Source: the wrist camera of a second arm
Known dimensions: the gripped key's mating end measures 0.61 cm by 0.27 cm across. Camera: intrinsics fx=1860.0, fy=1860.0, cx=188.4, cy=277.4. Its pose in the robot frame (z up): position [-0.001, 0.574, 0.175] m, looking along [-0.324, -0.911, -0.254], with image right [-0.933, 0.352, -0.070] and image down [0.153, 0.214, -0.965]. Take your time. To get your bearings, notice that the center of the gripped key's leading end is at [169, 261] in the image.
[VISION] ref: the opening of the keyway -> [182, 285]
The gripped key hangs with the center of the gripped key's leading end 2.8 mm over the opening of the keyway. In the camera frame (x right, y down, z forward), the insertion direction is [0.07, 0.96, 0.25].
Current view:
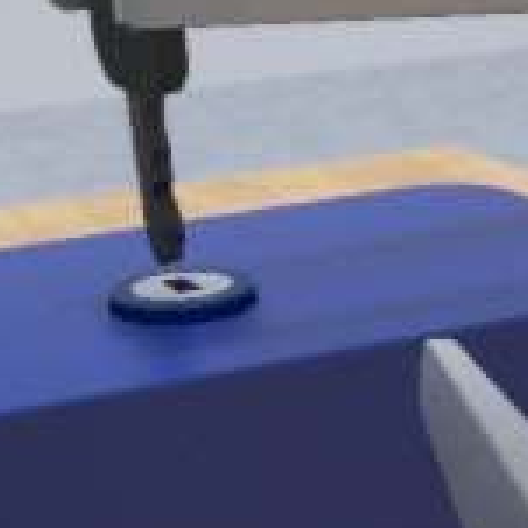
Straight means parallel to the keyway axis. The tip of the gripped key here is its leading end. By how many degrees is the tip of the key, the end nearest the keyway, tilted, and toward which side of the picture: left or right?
4° to the right
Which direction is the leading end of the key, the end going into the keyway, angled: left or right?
right
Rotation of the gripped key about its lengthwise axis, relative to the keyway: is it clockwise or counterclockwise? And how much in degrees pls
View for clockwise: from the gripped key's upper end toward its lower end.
Can't tell exactly from this view: probably between 19° clockwise and 13° counterclockwise. A closer look or another angle would help.
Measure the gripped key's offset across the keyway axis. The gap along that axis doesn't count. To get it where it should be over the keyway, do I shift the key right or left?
right
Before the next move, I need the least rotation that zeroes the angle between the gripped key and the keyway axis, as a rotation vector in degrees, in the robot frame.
[1, -4, 0]
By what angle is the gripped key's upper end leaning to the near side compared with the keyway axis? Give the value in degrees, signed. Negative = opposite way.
3
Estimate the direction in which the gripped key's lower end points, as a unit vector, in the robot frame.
[-0.07, -0.02, -1.00]
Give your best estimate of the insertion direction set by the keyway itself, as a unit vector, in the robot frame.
[0.00, 0.00, -1.00]
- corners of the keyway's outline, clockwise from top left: [160, 281], [184, 277], [204, 289], [179, 293]
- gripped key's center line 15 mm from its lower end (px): [151, 139]
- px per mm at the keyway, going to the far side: 2.2
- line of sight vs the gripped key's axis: 73°
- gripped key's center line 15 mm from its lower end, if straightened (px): [159, 137]
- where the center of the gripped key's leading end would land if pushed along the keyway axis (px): [170, 284]
